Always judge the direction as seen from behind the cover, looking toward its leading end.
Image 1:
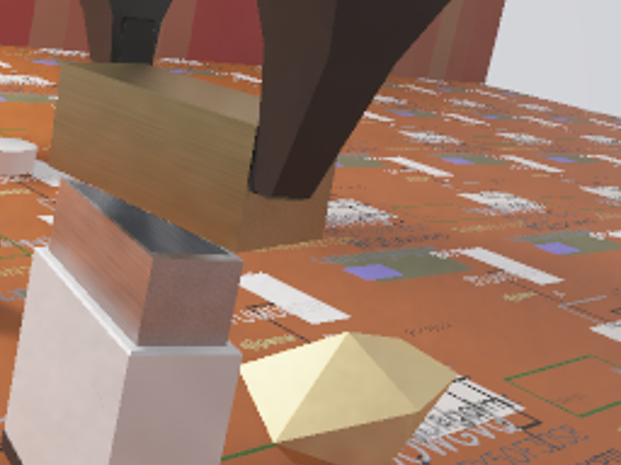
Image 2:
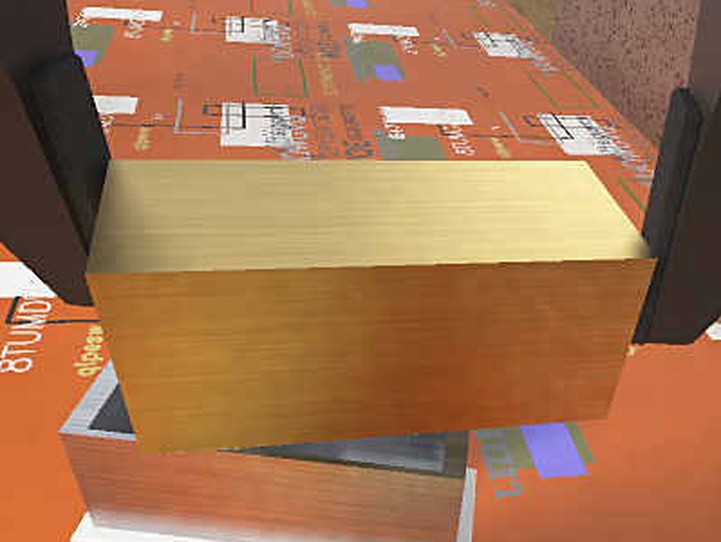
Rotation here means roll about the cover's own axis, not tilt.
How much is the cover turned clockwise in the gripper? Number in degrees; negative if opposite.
-17

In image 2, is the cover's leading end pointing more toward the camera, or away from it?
Away

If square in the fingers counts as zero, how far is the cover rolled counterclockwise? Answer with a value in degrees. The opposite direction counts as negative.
+17
